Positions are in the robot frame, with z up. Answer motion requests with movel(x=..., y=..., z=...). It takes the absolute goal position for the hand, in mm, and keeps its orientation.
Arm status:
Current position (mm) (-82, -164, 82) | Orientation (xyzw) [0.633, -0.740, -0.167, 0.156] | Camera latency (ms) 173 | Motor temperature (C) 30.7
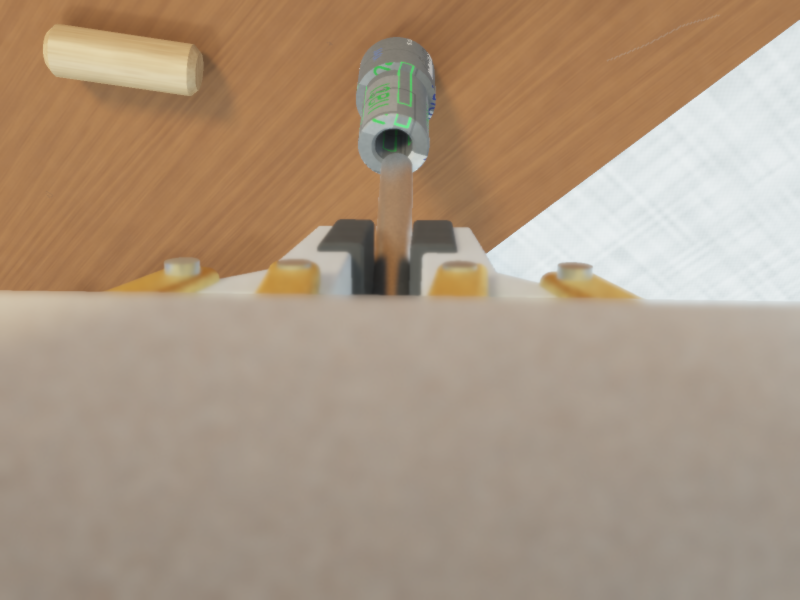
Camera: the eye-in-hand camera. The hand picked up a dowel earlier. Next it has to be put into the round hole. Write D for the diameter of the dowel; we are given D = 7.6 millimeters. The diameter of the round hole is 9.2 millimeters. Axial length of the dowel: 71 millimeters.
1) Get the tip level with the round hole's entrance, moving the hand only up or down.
movel(x=-82, y=-164, z=78)
